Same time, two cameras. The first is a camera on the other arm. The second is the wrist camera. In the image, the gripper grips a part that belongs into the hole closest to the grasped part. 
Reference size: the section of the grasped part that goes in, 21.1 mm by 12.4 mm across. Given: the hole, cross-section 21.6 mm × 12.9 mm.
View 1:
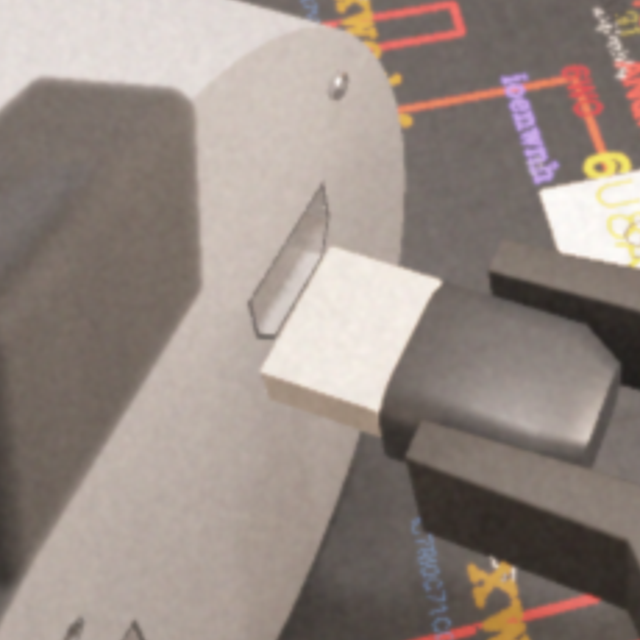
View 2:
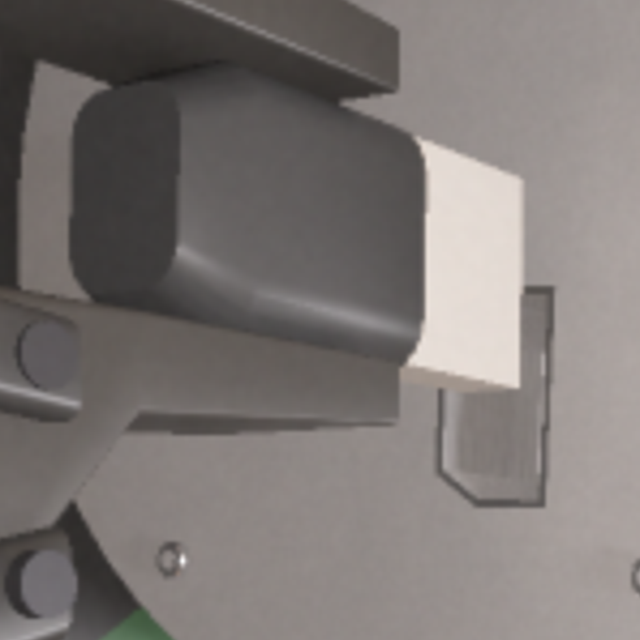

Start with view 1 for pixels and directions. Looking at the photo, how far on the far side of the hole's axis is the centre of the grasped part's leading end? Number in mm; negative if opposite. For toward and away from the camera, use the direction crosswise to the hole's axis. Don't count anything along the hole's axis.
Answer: -7

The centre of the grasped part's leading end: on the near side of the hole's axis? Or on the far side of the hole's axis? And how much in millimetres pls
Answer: near side, 7 mm

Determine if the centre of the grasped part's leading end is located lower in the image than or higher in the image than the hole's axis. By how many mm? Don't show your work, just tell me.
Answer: lower, 8 mm

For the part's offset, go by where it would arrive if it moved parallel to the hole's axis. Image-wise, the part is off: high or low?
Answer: Low
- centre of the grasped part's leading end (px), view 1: (301, 330)
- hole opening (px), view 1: (292, 268)
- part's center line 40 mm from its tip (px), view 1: (571, 419)
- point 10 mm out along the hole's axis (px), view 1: (355, 288)
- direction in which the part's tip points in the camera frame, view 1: [-0.94, -0.26, 0.21]
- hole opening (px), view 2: (493, 398)
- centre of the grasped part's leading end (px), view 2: (472, 289)
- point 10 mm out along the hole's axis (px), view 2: (431, 385)
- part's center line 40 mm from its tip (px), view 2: (163, 199)
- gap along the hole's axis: 7 mm
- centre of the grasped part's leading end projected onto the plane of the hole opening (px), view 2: (513, 301)
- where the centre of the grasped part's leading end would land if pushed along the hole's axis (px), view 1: (257, 316)
